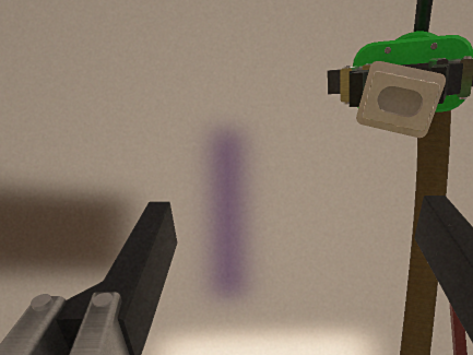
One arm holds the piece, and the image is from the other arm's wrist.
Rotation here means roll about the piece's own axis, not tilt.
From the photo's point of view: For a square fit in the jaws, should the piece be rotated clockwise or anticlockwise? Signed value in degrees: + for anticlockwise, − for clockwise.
15

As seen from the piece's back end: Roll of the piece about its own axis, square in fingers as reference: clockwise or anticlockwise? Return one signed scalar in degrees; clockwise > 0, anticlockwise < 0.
-15
